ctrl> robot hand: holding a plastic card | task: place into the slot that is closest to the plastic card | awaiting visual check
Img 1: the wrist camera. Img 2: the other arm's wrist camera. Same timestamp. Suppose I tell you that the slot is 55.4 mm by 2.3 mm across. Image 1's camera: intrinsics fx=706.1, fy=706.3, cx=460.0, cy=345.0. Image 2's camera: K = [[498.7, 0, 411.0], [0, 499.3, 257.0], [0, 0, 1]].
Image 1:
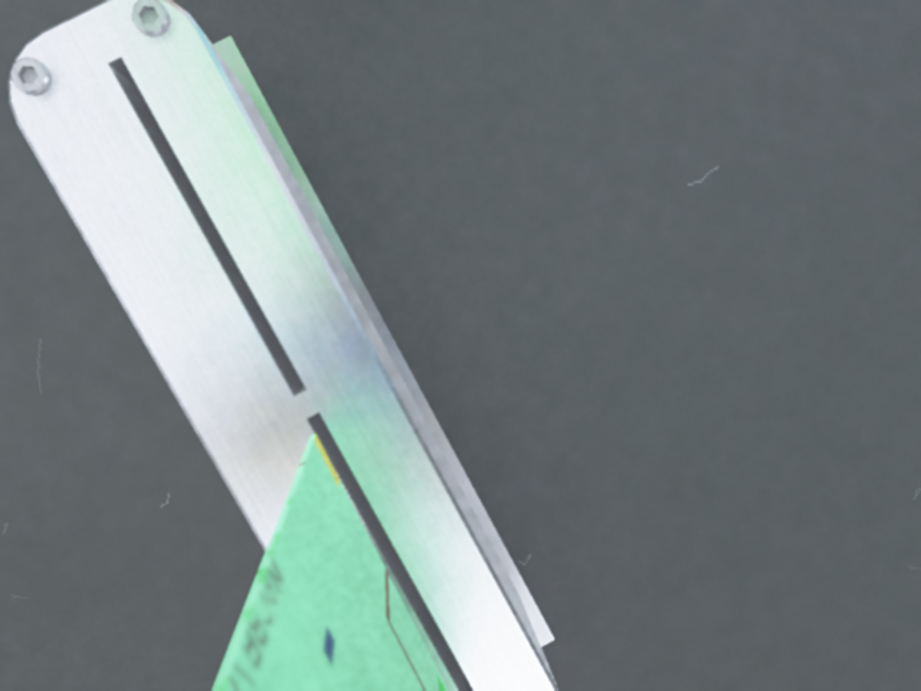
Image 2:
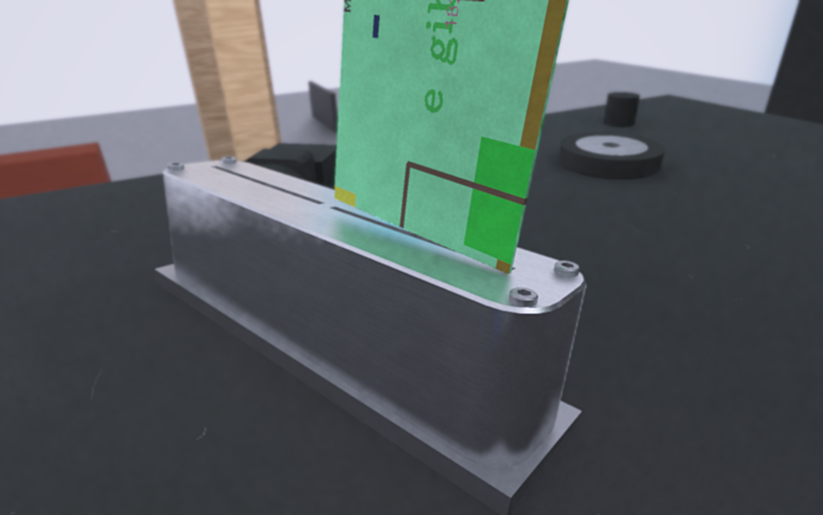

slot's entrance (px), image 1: [397, 567]
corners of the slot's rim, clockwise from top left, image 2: [329, 207], [335, 206], [515, 268], [510, 270]
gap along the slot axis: 1.6 mm
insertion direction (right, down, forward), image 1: [-0.09, -0.07, 0.99]
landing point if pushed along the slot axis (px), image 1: [391, 581]

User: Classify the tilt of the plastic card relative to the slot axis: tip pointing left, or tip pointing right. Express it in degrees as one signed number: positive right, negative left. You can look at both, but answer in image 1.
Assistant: -1
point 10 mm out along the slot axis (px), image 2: [413, 193]

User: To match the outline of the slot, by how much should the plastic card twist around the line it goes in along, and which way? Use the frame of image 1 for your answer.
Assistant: Anticlockwise, 2°.
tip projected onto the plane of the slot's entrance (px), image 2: [410, 237]

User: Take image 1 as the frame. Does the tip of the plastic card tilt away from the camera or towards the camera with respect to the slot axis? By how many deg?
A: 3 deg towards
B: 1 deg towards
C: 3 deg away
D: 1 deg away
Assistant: A

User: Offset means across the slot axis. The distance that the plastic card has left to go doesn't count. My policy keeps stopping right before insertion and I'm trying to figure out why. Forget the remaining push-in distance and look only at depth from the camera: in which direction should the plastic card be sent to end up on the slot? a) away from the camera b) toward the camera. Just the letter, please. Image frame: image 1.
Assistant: b

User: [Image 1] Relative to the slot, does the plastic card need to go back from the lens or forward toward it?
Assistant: Forward toward the lens, 2.3 mm.
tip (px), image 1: [391, 585]
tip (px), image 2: [411, 231]
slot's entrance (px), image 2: [410, 234]
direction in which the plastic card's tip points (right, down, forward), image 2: [-0.11, 0.91, 0.41]
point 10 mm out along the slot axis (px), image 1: [397, 594]

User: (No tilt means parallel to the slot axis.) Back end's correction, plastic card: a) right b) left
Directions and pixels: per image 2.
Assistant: b
